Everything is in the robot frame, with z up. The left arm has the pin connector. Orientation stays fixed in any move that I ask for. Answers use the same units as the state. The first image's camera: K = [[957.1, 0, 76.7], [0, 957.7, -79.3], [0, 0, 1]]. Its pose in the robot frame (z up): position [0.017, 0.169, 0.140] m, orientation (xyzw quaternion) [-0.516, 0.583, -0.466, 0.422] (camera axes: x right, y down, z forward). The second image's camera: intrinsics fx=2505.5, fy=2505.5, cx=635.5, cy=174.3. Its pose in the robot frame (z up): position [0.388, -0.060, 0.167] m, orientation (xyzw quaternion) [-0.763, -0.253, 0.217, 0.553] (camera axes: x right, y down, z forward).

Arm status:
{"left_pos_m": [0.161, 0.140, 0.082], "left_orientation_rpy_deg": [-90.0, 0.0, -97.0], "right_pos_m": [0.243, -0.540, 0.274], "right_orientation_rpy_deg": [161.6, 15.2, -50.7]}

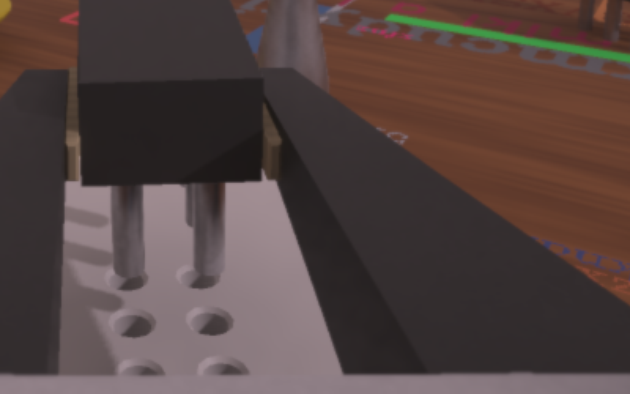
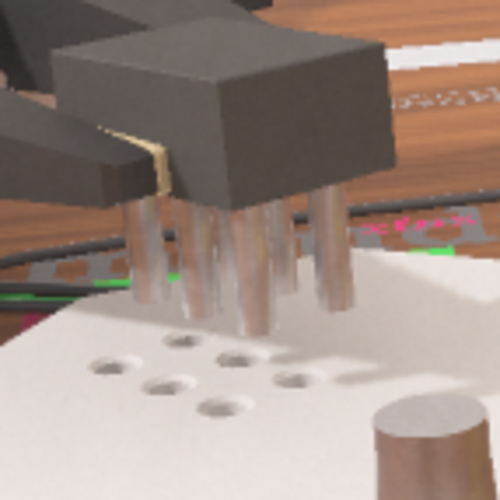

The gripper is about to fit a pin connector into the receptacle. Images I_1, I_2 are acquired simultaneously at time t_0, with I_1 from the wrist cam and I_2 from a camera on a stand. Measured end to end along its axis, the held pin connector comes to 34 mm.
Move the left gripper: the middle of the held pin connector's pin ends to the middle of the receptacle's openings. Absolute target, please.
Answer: [0.152, 0.141, 0.070]
